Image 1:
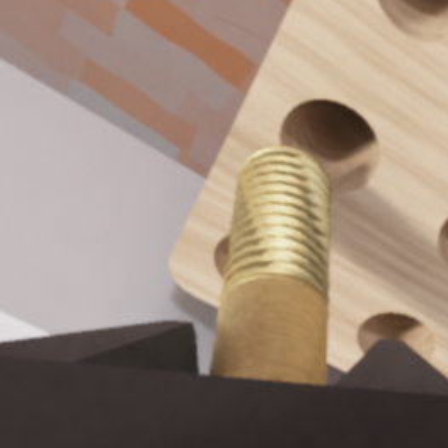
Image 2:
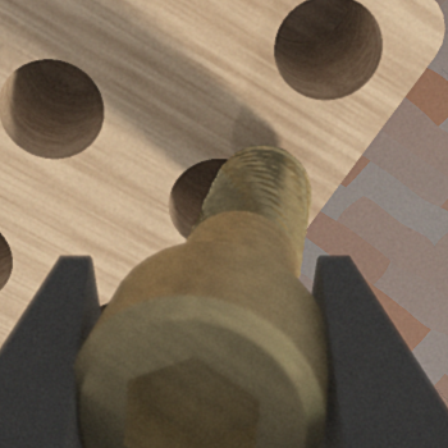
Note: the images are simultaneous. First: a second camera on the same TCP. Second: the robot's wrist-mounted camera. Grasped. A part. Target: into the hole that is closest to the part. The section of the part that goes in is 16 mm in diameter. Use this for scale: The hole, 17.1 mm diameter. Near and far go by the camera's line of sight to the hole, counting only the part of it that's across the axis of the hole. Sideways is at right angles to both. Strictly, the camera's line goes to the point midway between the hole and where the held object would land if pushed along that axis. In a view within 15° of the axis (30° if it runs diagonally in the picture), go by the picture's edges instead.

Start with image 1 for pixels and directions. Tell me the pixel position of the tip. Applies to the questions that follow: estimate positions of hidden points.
(286, 183)

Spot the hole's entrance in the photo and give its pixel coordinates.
(330, 148)

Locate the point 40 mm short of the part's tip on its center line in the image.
(270, 362)

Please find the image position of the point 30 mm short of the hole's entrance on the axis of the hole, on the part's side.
(289, 255)

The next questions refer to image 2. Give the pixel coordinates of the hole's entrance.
(219, 205)

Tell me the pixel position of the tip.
(263, 189)

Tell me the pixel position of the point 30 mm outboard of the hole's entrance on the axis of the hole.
(222, 297)

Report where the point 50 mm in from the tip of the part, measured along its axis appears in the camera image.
(217, 337)

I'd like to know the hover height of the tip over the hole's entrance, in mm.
4 mm

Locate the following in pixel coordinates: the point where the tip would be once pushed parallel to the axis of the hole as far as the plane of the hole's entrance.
(262, 179)

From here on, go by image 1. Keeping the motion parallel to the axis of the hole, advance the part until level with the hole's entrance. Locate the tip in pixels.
(292, 170)

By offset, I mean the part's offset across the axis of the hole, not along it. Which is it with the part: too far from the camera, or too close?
Too far from the camera, 7 mm.

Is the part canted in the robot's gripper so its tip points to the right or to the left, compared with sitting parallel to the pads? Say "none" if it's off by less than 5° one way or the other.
Left

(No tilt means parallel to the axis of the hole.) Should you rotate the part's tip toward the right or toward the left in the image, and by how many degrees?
Toward the right, 11°

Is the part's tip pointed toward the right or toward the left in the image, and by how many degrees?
Toward the left, 11°
